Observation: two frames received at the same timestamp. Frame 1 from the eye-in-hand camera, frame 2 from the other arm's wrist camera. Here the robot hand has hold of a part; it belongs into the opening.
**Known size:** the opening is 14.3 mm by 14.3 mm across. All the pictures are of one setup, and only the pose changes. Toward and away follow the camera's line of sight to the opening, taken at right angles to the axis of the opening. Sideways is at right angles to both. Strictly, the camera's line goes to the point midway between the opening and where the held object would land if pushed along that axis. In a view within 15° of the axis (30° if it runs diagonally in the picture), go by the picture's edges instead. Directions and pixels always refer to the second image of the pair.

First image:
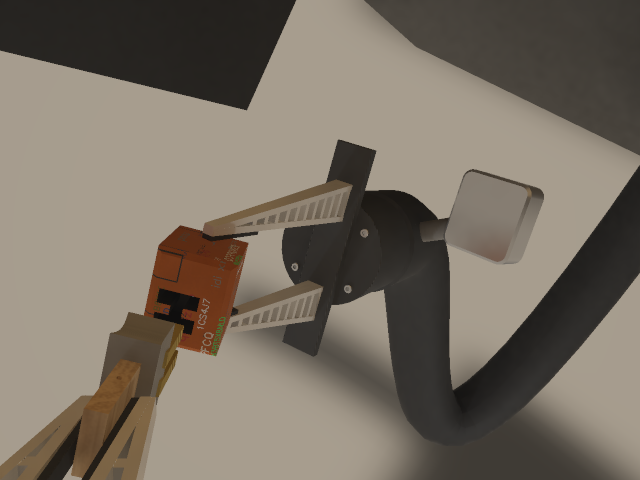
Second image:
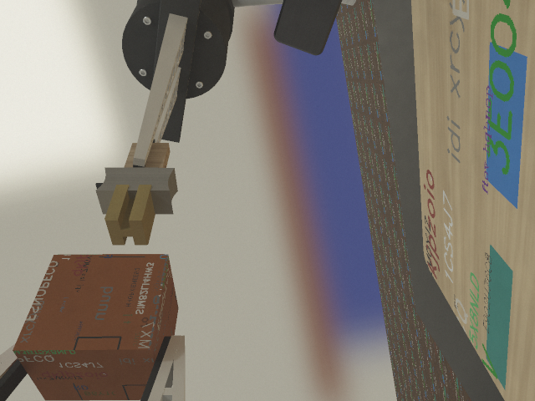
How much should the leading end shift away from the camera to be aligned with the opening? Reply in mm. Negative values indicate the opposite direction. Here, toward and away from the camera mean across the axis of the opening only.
0
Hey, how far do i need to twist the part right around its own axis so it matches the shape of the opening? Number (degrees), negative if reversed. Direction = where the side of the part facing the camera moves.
0.0
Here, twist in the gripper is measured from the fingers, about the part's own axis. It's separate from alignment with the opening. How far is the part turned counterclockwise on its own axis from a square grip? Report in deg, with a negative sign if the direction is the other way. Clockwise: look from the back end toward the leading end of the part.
-13.2
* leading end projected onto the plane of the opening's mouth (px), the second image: (111, 284)

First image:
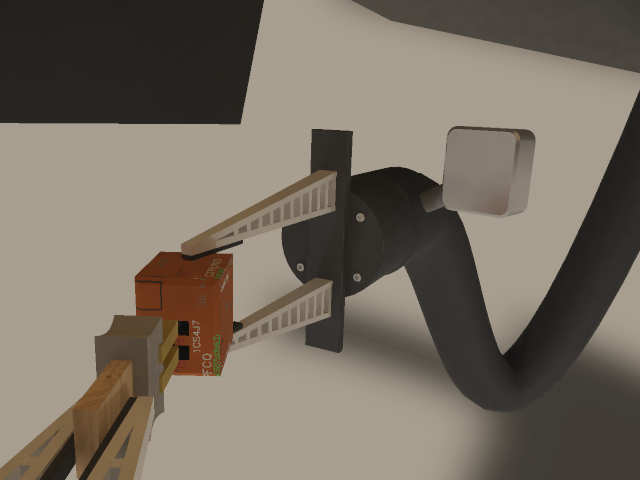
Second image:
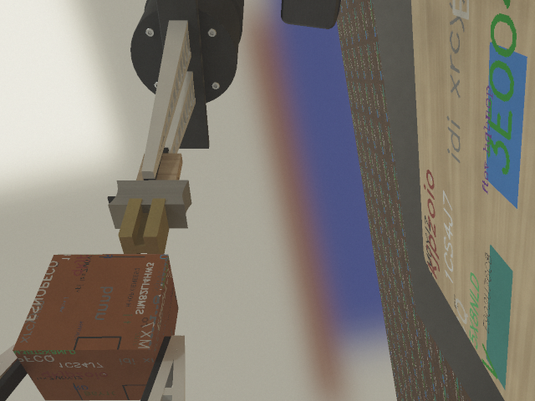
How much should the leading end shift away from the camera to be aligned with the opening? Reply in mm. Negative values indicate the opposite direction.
3
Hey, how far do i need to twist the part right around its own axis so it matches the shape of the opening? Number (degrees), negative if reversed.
0.5
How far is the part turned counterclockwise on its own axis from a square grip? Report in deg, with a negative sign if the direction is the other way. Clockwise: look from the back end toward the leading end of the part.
-0.5
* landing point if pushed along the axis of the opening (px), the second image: (132, 283)

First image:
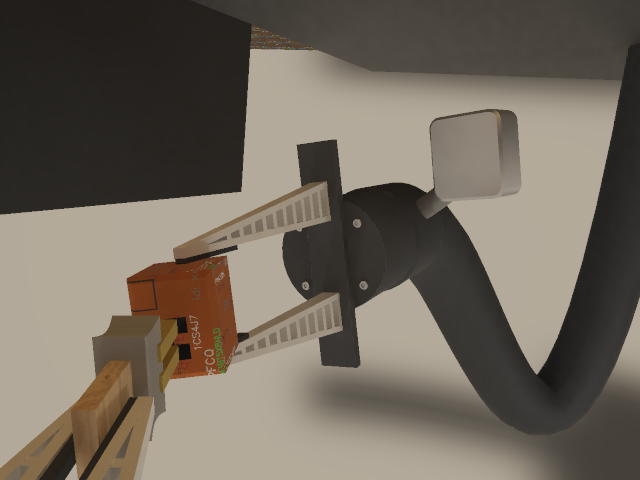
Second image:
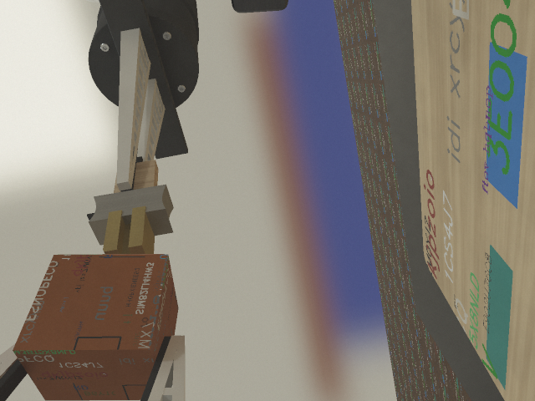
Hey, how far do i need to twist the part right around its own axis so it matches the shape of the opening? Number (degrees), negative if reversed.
6.6
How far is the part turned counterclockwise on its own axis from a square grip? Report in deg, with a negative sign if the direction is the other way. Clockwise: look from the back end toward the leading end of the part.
1.5
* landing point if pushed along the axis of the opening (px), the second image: (122, 284)

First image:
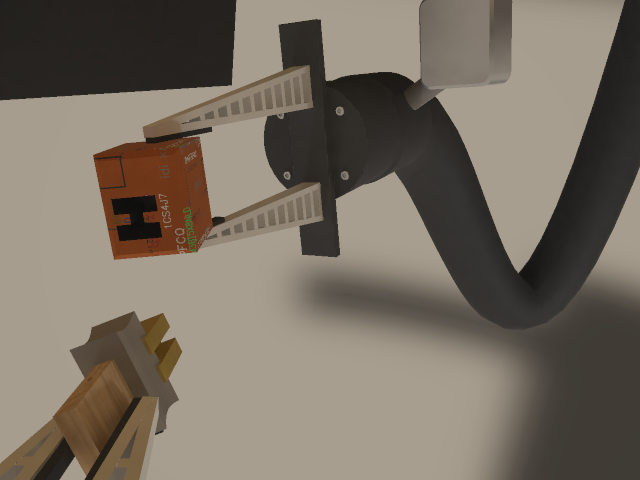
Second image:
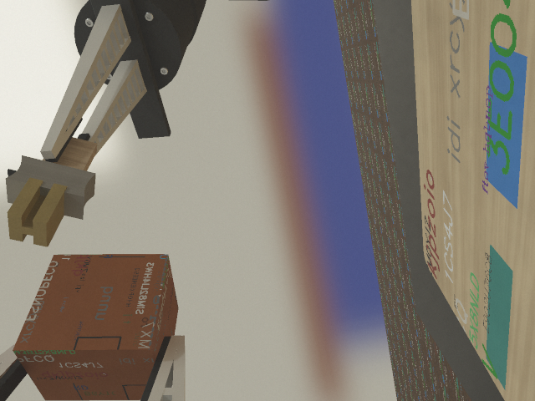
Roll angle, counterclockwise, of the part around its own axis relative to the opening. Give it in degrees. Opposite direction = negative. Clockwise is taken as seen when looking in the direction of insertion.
16.4
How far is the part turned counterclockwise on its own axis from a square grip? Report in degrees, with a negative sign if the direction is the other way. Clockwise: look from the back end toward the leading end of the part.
23.5
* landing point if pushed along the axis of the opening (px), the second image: (5, 275)
